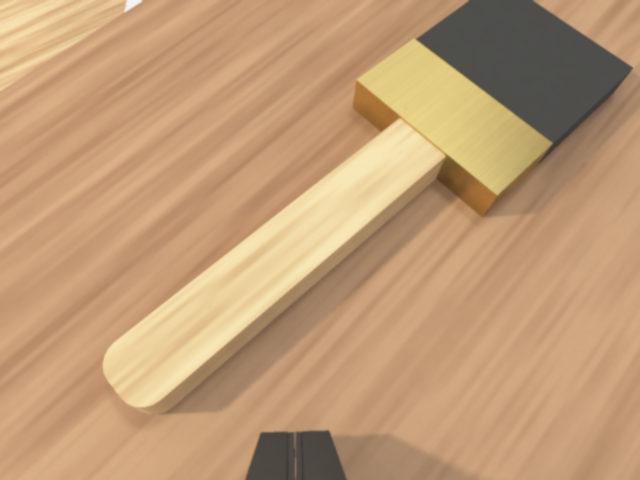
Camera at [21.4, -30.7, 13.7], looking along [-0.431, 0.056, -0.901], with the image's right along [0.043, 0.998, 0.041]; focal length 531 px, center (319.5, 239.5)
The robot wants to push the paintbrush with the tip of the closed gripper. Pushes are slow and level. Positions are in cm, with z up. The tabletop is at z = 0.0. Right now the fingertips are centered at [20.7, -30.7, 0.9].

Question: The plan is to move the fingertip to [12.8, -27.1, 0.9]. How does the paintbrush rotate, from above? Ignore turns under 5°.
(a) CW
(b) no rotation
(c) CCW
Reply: a
